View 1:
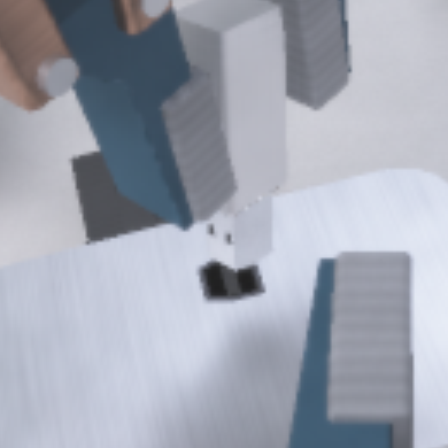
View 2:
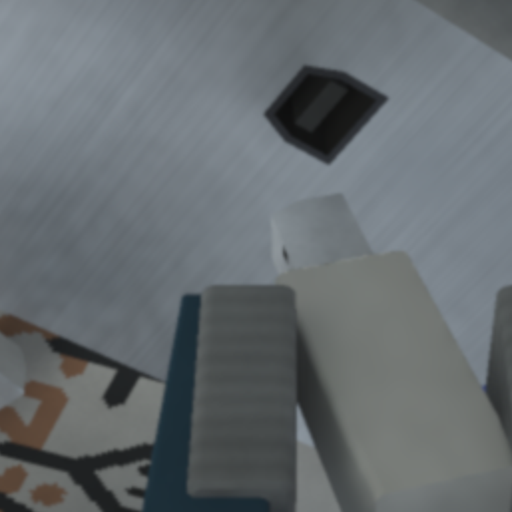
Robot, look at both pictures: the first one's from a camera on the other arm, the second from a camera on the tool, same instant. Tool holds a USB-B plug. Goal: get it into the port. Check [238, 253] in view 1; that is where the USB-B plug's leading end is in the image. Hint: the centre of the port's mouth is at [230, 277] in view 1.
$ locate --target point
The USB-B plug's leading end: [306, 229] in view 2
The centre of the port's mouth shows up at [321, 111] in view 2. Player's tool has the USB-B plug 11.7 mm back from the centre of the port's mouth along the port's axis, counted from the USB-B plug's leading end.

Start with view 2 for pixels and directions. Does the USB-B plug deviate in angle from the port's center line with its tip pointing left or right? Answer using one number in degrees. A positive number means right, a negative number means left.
-12.0
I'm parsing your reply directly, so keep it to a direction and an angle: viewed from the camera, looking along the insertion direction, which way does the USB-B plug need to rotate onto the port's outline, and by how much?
clockwise 36.3°
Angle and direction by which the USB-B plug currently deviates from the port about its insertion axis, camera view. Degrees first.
36.3° counterclockwise
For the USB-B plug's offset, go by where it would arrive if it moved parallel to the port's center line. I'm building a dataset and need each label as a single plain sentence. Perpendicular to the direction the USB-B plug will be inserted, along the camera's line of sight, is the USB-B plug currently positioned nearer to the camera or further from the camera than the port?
It is positioned further from the camera.
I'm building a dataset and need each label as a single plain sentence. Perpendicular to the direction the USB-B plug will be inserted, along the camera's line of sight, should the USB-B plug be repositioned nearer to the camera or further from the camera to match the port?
It should be repositioned nearer to the camera.
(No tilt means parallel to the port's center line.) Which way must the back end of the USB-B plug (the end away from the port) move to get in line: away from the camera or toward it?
Away from the camera
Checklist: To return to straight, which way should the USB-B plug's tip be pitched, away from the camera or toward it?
The tip should be pitched 2.2° toward the camera.
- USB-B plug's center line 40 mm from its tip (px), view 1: [226, 15]
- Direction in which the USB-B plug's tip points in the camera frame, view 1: [-0.03, 0.81, 0.58]
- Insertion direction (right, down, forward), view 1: [0.04, 0.68, 0.73]
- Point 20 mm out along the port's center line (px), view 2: [338, 234]
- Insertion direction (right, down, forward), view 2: [-0.07, -0.66, 0.75]
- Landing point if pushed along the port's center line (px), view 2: [298, 159]
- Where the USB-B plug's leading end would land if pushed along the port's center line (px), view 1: [248, 303]
